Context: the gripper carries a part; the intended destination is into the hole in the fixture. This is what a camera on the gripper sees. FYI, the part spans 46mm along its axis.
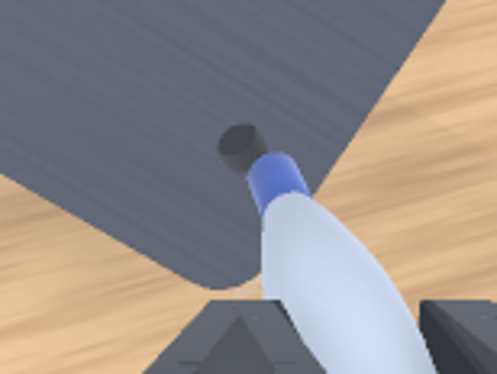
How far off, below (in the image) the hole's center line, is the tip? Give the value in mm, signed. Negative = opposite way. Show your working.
Tip at (272, 174), hole at (242, 148)
Gap along the axis ≈ 7.8 mm
Pushed straight in, it lands at (257, 153)
Its miss has a component of 4.4 px toward the bottom of the picture
Scale that way ≈ 11.27 px/mm
Offset = 4.4 / 11.27 = 0.4 mm
Answer: 0.4

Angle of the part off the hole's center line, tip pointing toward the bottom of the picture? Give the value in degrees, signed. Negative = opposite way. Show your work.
Tip at (272, 174)
20 mm back along its center line: (327, 300)
If it were straight, that would be at (320, 244)
The difference has a component of 58.5 px toward the bottom of the picture
At about 13.51 px/mm, that's 58.5 / 13.51 = 4.3 mm
Its rear end leans asin(4.3 / 20) = 12° that way, so its tip points toward the top of the picture
Answer: -12

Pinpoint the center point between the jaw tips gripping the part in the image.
(348, 327)

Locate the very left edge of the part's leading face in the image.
(247, 175)

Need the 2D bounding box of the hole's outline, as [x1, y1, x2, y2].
[217, 123, 267, 173]

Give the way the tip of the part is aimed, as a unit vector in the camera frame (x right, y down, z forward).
[-0.05, -0.56, 0.83]

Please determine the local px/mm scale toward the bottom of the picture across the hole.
11.3

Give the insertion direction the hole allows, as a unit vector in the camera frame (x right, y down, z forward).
[0.00, -0.37, 0.93]

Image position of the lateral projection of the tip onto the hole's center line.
(256, 170)
